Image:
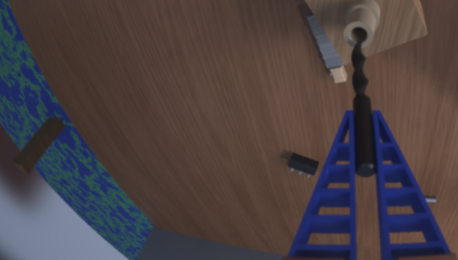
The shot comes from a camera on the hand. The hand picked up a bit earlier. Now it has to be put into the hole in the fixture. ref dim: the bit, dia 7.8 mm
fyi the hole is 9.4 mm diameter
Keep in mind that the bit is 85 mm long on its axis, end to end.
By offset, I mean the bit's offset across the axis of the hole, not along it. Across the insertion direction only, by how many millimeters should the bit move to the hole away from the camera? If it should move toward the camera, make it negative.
-5.4 mm
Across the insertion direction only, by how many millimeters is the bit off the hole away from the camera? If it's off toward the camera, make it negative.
+5.4 mm
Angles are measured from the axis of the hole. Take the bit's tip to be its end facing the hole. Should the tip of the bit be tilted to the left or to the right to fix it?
The tip should be tilted to the right.
